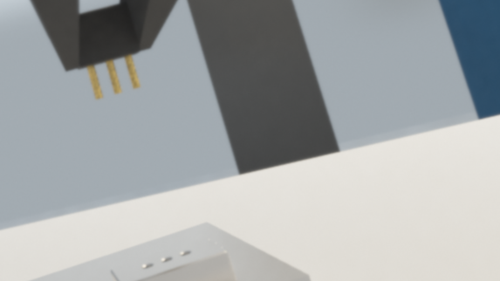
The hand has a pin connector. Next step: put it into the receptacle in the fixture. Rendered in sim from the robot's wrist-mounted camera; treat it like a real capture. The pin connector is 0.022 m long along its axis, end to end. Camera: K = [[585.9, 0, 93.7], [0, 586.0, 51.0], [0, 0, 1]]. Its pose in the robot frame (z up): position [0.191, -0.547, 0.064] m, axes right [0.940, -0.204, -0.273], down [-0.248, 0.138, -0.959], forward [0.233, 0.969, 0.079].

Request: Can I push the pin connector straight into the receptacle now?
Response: Yes. It's lined up and straight, so slide it straight in.
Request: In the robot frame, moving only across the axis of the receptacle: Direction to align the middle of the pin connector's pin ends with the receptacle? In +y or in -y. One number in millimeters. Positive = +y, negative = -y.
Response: 0.0
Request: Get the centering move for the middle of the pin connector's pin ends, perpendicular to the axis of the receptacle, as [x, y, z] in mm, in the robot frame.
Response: [0.1, 0.0, 0.0]
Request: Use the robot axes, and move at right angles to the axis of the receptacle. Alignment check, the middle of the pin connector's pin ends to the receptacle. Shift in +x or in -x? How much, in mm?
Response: +x, 0.1 mm
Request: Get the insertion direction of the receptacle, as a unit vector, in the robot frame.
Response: [0.00, 0.00, -1.00]
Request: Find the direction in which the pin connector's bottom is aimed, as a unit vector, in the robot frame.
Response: [0.00, 0.00, -1.00]
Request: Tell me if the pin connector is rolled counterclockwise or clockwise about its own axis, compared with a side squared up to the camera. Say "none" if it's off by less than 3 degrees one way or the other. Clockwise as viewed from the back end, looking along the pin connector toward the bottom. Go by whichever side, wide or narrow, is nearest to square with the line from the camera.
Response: counterclockwise
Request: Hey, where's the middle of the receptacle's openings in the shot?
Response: x=166, y=259
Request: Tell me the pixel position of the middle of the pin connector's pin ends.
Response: x=118, y=93
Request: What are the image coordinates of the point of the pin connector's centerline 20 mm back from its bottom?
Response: x=97, y=19
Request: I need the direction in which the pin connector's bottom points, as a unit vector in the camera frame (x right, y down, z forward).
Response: [0.27, 0.96, -0.08]
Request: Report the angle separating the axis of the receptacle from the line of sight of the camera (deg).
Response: 74 degrees
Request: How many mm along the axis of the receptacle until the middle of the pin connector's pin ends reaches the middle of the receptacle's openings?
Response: 43.3 mm
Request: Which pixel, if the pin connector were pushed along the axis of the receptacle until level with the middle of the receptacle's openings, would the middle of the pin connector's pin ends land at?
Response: x=166, y=259
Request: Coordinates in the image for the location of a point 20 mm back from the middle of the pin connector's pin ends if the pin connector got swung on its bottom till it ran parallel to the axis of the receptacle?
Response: x=97, y=19
